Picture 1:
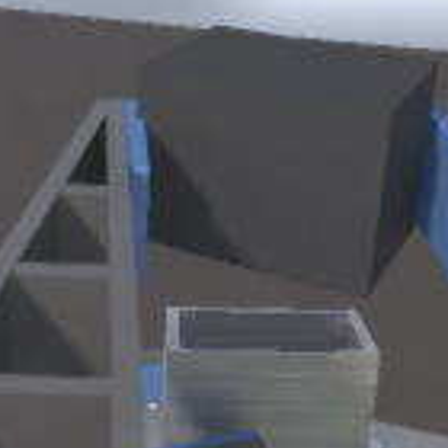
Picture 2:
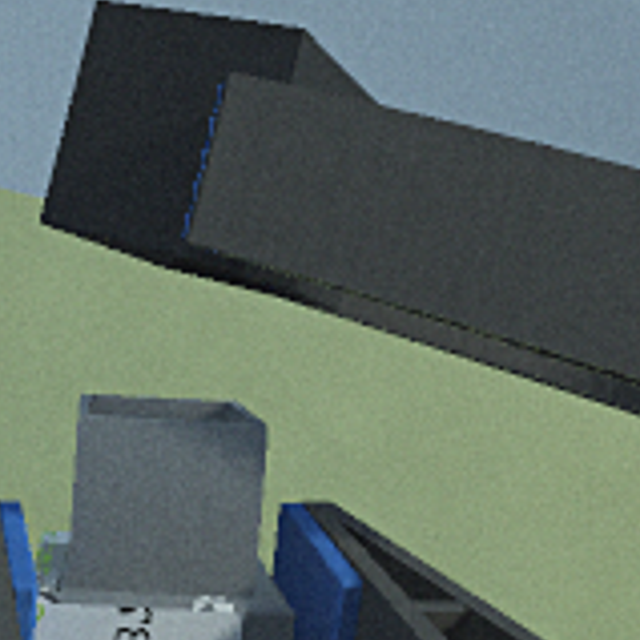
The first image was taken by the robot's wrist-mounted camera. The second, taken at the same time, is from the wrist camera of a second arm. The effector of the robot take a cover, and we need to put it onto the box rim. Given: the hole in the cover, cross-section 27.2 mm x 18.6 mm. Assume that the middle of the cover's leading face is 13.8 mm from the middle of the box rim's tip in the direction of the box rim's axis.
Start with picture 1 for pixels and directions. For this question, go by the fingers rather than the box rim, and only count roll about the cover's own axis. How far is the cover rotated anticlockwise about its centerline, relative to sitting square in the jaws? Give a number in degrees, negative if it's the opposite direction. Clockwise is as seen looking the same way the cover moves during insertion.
-31
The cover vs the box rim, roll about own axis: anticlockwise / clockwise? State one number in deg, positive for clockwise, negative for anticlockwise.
28
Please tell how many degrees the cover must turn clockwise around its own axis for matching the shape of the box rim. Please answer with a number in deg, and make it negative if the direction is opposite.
-28
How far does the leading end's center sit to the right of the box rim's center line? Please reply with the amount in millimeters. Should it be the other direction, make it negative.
0.5
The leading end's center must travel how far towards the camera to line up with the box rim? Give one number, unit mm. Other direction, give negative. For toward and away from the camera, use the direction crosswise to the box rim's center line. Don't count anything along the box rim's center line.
-2.6
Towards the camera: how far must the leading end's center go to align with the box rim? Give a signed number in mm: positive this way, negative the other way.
-2.6
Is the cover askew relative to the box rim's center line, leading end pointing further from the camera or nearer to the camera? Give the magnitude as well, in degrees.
Further, 12 degrees
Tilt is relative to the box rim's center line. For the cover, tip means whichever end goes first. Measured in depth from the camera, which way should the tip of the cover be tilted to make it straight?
Toward the camera
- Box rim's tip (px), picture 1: (268,330)
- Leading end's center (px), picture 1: (278,233)
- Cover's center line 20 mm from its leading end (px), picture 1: (292,81)
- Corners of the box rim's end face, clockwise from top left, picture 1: (167,307), (355,309), (379,353), (167,351)
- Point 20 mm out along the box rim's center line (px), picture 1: (278,180)
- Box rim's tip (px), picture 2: (165,407)
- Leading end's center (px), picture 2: (199,270)
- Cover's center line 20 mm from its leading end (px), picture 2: (247,79)
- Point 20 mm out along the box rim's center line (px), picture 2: (175,207)
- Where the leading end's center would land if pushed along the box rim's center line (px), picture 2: (191,409)
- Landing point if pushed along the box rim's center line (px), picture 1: (271,337)
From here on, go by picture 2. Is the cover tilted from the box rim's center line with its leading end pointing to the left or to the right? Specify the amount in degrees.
Left, 12 degrees
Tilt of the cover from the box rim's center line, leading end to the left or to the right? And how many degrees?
Left, 12 degrees
